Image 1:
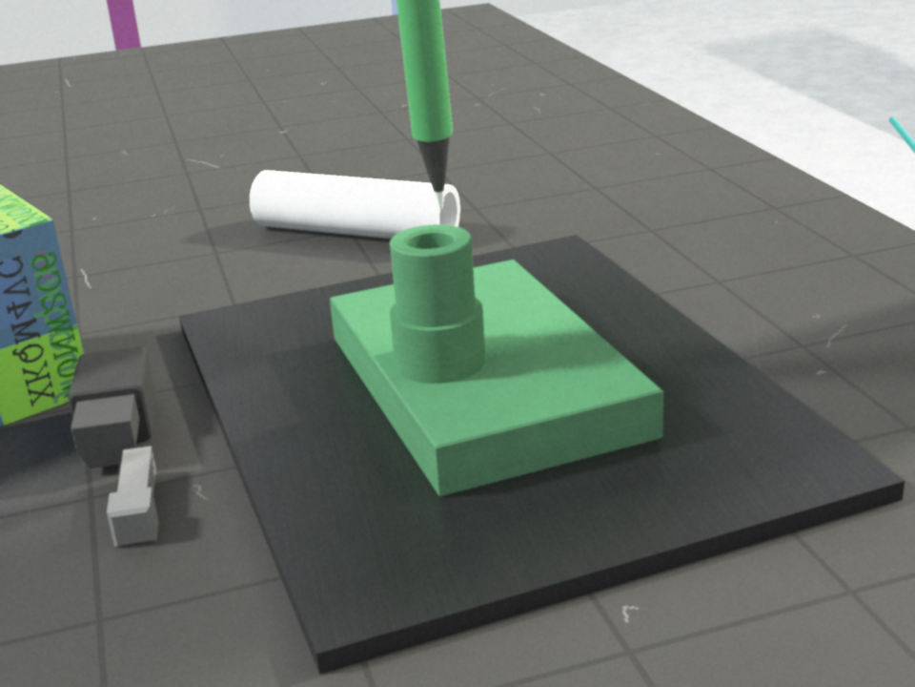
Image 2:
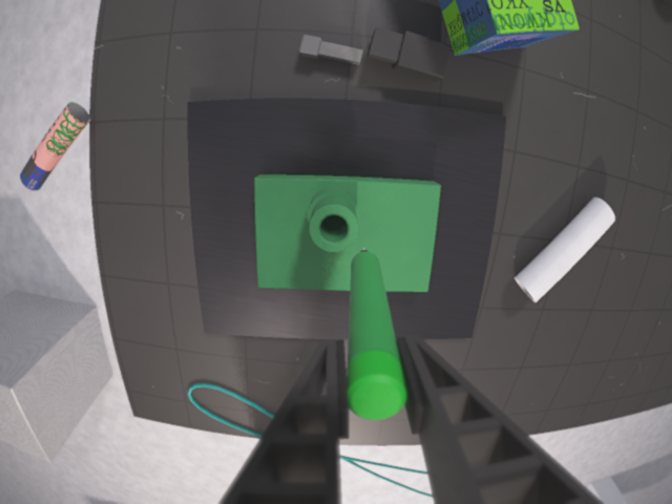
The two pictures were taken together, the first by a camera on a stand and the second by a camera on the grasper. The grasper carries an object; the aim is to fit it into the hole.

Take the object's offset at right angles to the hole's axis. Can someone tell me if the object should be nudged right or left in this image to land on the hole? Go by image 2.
It should be nudged left.
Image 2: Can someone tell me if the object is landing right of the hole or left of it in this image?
It's landing right of it.
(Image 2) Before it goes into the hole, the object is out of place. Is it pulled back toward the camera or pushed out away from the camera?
Pushed out
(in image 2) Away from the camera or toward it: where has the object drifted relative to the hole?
Away from it
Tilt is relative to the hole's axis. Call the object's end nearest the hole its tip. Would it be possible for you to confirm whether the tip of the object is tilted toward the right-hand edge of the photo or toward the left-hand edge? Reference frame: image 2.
It is tilted toward the right-hand edge.
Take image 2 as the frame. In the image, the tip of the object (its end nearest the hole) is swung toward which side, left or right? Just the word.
right
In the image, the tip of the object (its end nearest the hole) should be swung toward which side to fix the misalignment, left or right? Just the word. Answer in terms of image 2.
left
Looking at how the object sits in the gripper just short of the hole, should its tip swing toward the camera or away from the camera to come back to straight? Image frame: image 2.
Its tip should swing 4° toward the camera.
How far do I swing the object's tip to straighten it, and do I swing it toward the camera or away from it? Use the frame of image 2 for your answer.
4°, toward the camera
